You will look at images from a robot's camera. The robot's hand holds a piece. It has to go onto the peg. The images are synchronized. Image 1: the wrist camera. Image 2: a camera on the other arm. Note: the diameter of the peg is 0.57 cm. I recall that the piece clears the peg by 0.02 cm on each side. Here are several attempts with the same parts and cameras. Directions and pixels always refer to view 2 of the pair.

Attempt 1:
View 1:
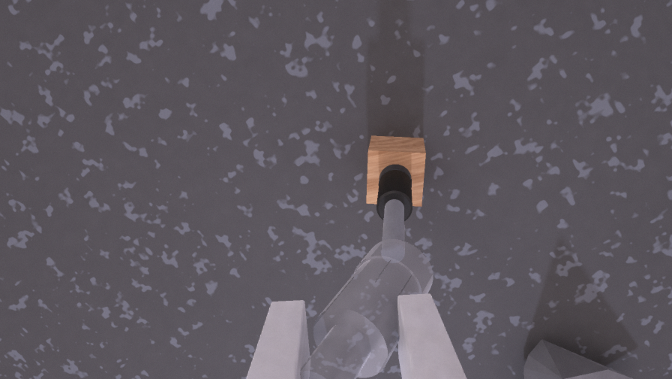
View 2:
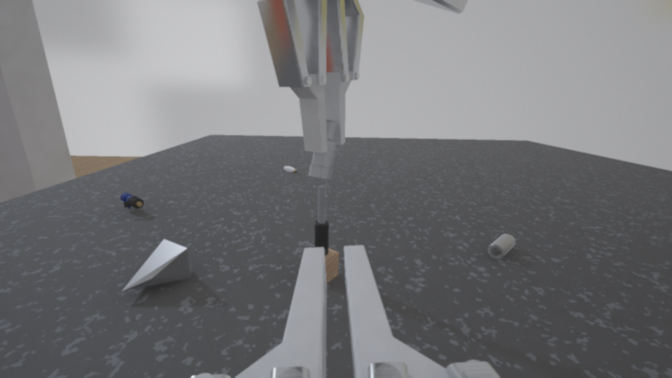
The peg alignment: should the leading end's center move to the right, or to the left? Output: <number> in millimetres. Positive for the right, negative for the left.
1.9
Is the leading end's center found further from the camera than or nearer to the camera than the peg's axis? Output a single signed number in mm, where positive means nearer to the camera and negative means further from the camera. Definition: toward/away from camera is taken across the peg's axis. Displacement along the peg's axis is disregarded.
0.5
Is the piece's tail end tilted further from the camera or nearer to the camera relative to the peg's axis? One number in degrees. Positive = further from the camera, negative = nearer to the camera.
16
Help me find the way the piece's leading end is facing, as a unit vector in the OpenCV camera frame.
[-0.19, 0.98, 0.00]

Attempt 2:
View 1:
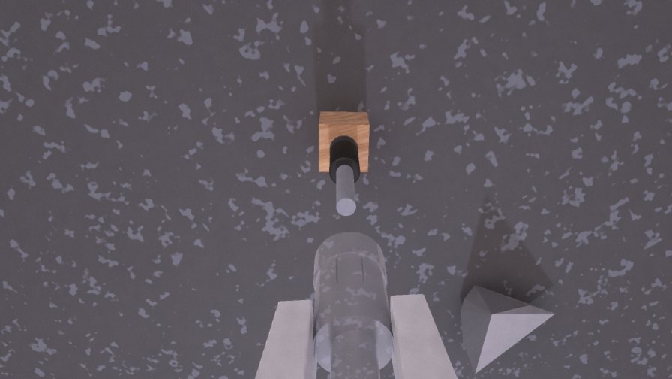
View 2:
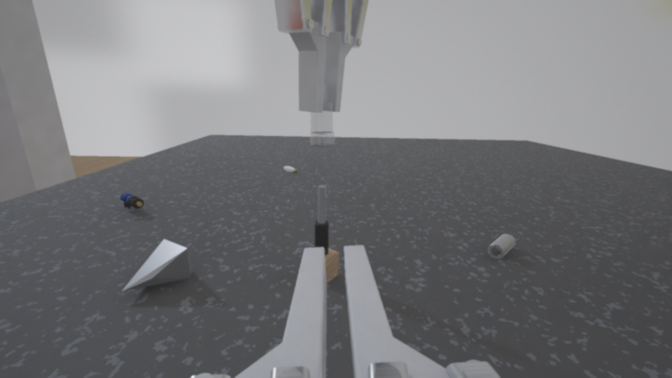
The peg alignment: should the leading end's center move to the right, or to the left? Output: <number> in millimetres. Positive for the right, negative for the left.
0.1
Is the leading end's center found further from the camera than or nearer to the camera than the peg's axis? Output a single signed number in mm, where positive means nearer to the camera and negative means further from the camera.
0.2
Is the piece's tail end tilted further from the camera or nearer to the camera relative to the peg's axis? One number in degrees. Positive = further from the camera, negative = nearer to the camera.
2
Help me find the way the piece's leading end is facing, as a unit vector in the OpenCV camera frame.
[0.03, 0.96, 0.26]
